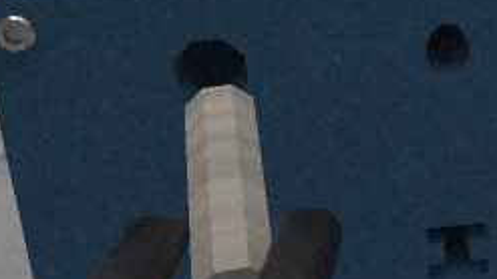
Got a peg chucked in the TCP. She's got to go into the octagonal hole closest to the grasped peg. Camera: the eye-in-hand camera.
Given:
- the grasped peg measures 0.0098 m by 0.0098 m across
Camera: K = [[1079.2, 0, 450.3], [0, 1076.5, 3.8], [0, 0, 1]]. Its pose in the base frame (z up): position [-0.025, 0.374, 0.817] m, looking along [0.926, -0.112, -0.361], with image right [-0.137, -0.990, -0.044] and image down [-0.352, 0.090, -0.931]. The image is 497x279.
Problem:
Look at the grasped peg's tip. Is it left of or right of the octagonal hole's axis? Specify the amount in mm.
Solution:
Right, 2.4 mm
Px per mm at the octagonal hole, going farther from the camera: 5.8
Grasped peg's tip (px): (220, 113)
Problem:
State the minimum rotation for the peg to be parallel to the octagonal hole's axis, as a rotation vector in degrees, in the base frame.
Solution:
[0, 12, -5]
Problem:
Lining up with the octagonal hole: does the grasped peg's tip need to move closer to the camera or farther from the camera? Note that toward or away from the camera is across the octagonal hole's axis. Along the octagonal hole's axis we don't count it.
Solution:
Farther
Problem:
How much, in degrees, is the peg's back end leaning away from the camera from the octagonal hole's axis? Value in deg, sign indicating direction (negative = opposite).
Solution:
10
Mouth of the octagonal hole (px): (210, 72)
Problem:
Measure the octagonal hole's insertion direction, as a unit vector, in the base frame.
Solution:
[1.00, 0.00, 0.00]
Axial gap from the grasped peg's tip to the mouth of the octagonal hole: 15.1 mm
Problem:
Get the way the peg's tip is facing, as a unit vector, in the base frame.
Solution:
[0.97, 0.08, 0.21]
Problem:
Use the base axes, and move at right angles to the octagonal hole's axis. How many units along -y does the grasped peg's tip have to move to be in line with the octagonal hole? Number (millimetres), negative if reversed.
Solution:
-2.5
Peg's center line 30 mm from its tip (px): (233, 262)
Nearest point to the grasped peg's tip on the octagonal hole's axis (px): (203, 115)
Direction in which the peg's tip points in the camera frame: [-0.23, -0.53, 0.82]
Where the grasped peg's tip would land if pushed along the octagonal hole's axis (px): (226, 70)
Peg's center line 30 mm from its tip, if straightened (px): (205, 224)
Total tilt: 13°
